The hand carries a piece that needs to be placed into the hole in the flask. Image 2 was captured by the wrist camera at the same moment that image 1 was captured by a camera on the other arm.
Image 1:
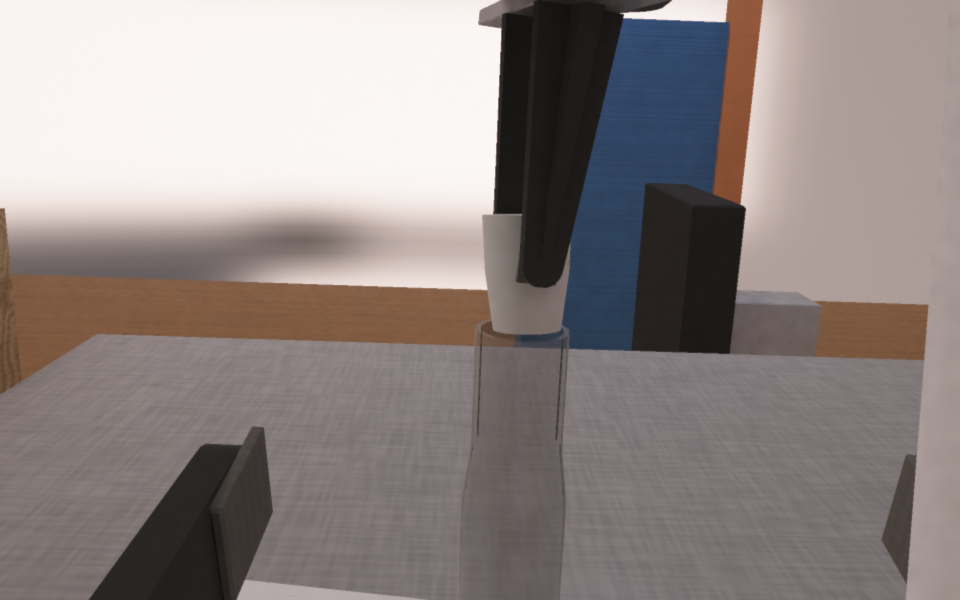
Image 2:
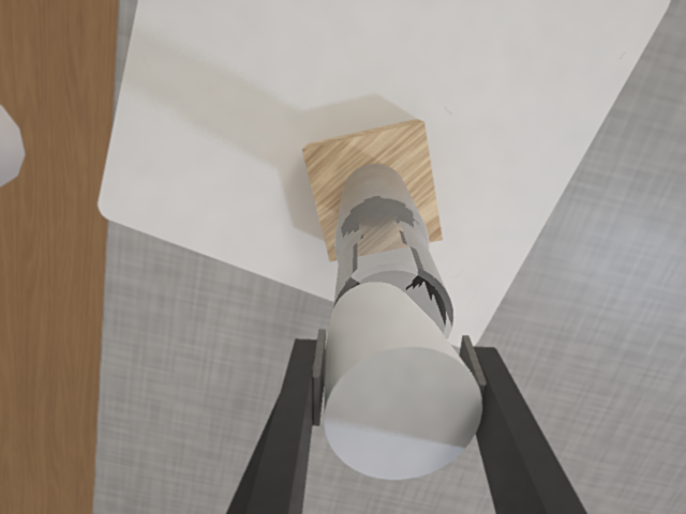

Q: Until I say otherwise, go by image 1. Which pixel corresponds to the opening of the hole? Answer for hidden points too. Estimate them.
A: (522, 329)
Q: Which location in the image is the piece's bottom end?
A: (526, 329)
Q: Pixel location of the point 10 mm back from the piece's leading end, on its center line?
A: (526, 299)
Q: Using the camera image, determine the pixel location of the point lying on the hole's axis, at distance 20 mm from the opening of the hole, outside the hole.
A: (525, 272)
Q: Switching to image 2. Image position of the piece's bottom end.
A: (373, 321)
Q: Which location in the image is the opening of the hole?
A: (392, 319)
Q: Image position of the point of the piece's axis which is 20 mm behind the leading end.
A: (386, 362)
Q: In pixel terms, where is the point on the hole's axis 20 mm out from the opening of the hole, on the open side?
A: (398, 361)
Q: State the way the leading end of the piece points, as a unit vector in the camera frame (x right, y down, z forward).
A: [-0.08, -0.32, 0.94]
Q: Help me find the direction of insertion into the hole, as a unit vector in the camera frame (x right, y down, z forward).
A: [0.04, -0.34, 0.94]
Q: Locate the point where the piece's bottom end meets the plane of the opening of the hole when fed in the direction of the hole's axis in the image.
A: (373, 318)
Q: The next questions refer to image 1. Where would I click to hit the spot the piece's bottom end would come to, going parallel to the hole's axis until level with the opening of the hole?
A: (526, 333)
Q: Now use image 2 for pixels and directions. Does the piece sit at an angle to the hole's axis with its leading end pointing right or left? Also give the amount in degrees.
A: 7 degrees left
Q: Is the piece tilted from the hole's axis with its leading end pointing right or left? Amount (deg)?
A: 7 degrees left
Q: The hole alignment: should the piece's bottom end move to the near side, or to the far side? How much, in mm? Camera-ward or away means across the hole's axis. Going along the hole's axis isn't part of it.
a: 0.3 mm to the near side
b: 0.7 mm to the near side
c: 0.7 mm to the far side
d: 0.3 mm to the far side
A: c
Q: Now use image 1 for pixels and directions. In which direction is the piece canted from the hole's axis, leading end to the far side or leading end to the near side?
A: Near side
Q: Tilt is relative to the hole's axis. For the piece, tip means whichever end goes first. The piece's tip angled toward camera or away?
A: toward
